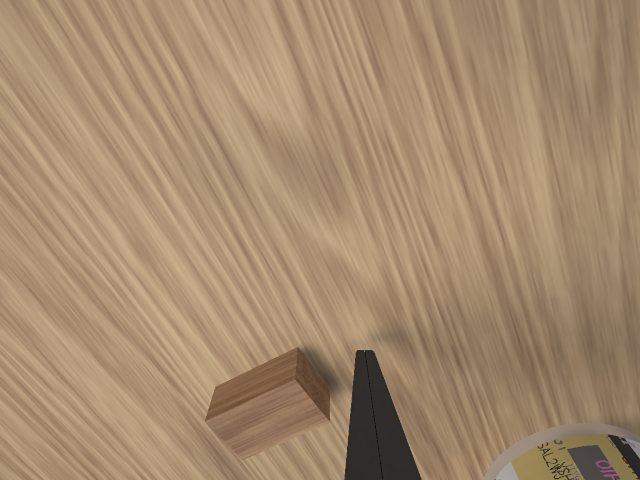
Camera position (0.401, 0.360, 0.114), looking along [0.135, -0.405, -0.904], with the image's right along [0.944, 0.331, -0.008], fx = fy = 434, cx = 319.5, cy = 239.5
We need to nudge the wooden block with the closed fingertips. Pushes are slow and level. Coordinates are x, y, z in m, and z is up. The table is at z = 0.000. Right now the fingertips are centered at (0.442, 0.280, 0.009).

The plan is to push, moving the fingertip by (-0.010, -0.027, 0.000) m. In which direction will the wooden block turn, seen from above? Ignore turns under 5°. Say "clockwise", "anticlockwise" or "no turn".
clockwise
